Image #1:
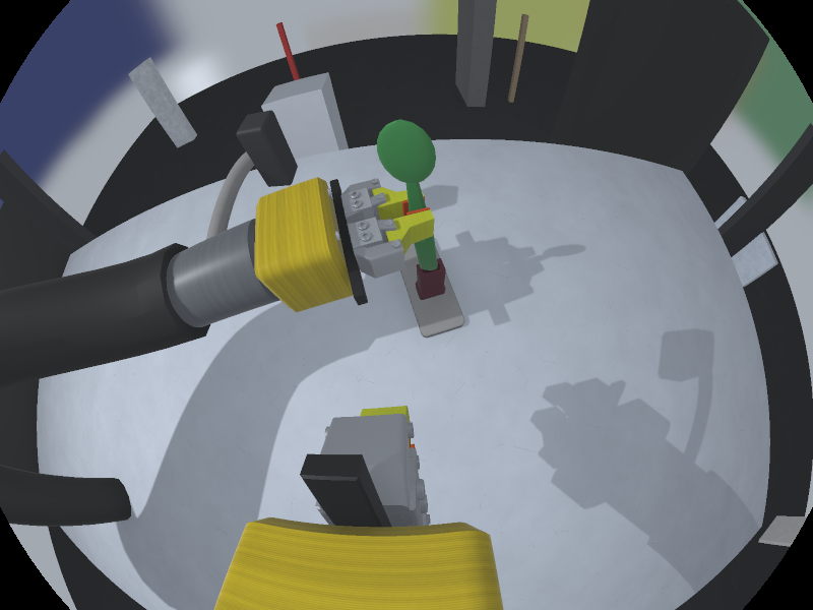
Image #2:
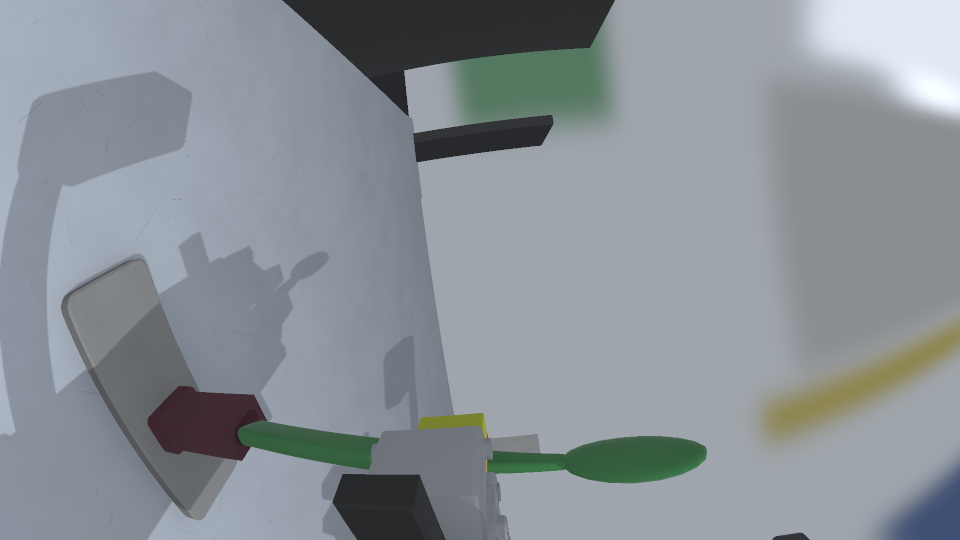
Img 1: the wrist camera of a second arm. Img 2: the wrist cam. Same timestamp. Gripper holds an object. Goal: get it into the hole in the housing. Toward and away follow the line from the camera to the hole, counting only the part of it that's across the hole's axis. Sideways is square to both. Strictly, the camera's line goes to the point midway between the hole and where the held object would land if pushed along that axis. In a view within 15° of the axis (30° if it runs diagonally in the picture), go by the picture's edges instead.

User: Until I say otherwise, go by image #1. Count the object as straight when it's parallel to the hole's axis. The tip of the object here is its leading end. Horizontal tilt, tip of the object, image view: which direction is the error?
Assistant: Right
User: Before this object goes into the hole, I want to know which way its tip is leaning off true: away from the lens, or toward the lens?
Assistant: Away from the lens
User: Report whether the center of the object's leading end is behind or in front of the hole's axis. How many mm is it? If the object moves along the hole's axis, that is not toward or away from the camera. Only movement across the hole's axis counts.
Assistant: In front, 0.8 mm
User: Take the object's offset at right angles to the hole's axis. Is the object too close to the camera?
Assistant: Yes.
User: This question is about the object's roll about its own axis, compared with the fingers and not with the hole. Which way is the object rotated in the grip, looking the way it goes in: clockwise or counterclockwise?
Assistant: clockwise
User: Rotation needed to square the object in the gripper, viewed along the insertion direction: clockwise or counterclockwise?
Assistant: Counterclockwise
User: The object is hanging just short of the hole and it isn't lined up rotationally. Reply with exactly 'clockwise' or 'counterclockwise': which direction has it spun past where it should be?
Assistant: clockwise
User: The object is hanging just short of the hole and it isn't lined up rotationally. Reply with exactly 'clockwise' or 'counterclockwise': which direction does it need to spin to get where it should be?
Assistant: counterclockwise
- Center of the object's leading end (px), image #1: [429, 268]
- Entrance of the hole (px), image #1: [431, 267]
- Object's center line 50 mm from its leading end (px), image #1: [423, 237]
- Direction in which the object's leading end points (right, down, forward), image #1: [0.15, 0.31, 0.94]
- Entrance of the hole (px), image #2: [247, 426]
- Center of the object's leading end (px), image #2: [246, 430]
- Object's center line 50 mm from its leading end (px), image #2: [367, 452]
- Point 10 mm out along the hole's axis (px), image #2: [268, 428]
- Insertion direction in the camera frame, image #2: [-0.99, 0.12, 0.07]
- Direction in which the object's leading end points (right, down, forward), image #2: [-0.99, 0.05, 0.16]
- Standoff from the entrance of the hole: 0.6 mm
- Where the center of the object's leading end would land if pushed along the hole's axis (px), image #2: [244, 430]
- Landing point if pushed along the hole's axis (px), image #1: [429, 268]
